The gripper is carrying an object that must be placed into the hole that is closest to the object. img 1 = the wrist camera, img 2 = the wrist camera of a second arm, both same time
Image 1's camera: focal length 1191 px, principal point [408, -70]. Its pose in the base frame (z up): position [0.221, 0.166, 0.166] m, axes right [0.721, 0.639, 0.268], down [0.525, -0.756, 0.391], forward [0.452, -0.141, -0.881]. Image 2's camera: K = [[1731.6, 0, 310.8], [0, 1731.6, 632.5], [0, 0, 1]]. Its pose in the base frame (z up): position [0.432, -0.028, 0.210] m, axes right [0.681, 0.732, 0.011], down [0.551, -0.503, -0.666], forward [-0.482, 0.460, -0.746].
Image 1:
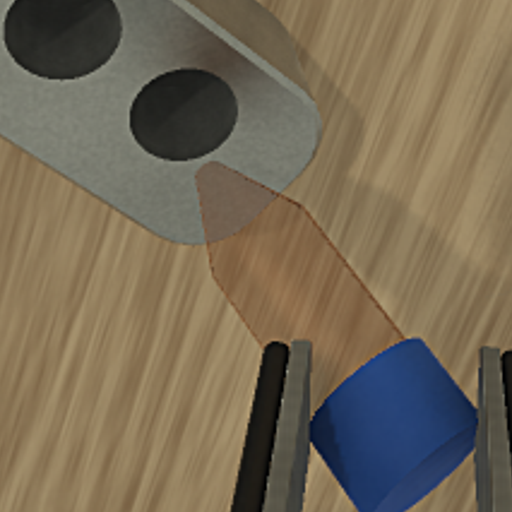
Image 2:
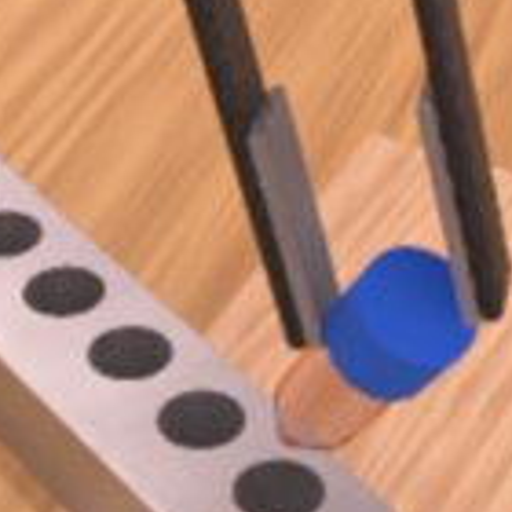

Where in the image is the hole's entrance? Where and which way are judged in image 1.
[184, 115]
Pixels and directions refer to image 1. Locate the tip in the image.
[206, 170]
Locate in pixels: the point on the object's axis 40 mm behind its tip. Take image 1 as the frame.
[394, 427]
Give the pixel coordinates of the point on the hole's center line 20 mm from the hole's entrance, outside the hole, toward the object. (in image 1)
[200, 201]
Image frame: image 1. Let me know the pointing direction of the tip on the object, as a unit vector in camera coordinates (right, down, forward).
[-0.61, -0.62, 0.49]
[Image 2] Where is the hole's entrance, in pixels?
[278, 491]
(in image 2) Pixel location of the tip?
[287, 436]
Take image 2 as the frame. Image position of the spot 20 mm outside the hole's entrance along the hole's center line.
[278, 392]
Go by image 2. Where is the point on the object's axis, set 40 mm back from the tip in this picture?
[399, 326]
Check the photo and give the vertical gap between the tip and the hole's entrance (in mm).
12.3 mm
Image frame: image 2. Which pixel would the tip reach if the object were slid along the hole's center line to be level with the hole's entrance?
[287, 495]
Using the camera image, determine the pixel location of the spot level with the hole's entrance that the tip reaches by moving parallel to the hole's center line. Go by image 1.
[196, 119]
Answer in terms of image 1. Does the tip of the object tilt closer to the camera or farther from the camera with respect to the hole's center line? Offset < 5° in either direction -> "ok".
closer
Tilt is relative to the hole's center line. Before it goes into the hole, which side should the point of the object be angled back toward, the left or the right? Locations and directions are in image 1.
It should be angled back toward the right.
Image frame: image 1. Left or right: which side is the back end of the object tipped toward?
Right
